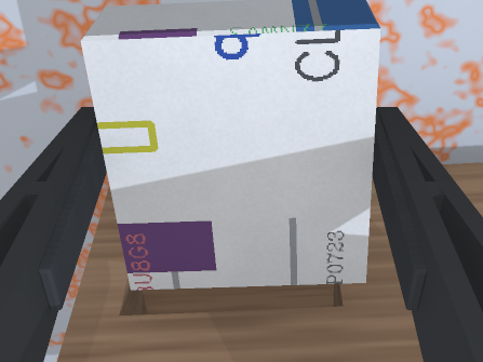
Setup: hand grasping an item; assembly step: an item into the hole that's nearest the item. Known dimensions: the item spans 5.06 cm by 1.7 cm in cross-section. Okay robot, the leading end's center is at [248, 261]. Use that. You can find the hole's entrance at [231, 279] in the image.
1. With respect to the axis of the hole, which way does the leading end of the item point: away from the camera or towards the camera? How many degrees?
6.2° towards
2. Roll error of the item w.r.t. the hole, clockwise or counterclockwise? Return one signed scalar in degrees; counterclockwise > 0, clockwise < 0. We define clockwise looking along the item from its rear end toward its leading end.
0.0
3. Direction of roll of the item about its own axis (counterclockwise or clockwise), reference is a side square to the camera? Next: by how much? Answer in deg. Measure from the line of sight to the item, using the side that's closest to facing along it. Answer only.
3.6° clockwise
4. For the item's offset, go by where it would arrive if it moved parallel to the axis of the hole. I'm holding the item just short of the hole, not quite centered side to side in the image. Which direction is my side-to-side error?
Rightward.
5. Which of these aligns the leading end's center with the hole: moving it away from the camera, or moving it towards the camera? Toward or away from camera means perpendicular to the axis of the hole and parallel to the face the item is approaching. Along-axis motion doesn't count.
Away
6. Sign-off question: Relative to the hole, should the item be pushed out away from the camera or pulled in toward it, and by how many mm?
Out away from the camera, 4 mm
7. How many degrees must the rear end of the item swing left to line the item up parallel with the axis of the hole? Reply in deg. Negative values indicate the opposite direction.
+1.8
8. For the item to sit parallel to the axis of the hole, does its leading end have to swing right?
Yes
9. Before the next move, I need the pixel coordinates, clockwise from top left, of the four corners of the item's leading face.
[146, 241], [352, 234], [362, 283], [134, 290]
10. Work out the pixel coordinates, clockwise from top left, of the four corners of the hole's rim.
[132, 255], [334, 246], [343, 306], [119, 315]
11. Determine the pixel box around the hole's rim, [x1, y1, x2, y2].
[119, 246, 343, 315]
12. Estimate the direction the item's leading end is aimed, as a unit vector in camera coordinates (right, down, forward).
[0.05, 0.88, 0.48]
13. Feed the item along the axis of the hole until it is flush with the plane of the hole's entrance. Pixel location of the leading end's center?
[251, 290]
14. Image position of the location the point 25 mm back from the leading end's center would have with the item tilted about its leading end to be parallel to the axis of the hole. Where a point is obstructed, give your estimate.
[239, 178]
